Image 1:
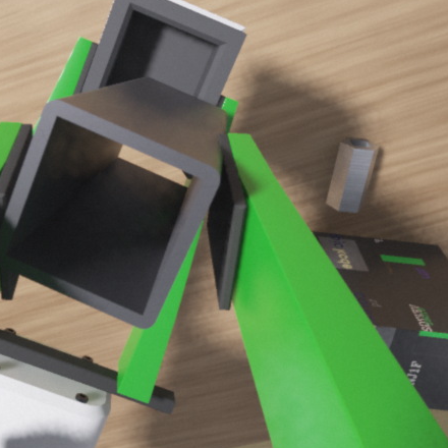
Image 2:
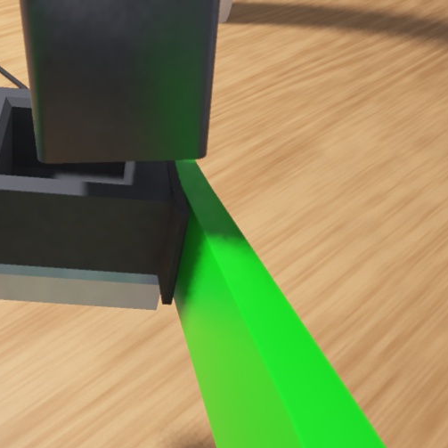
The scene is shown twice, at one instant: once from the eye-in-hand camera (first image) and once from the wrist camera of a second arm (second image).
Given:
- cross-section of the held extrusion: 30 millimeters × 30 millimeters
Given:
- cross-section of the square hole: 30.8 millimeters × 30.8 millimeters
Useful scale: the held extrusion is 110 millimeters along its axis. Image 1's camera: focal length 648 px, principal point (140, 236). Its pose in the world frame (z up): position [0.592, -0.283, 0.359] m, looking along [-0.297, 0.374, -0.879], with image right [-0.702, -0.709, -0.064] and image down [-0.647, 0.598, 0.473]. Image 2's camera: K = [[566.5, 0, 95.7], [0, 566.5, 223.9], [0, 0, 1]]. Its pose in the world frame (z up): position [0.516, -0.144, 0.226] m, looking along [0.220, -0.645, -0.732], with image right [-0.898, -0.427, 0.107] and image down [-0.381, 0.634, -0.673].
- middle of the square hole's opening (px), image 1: (159, 72)
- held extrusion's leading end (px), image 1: (168, 136)
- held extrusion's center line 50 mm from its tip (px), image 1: (148, 161)
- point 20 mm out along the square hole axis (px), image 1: (158, 80)
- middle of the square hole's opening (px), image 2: (69, 137)
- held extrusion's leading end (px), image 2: (120, 122)
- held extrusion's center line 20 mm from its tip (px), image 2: (118, 17)
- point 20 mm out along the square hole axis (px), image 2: (75, 54)
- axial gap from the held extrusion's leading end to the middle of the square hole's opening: 14 mm
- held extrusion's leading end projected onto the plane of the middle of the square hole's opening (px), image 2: (112, 180)
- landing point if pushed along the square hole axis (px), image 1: (168, 128)

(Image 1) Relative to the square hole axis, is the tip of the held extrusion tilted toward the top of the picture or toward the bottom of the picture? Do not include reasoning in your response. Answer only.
down

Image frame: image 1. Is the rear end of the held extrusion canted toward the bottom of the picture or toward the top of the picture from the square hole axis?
up

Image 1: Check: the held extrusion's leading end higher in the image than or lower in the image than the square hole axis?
lower

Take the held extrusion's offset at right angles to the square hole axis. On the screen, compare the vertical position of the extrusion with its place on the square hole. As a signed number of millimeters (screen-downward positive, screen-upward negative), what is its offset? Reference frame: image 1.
+19 mm

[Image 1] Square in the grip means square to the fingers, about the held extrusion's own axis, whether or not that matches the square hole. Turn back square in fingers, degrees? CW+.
-20°

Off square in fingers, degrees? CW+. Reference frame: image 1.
+20°

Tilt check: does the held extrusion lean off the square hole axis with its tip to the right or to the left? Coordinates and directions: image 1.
right

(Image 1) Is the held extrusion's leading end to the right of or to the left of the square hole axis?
right
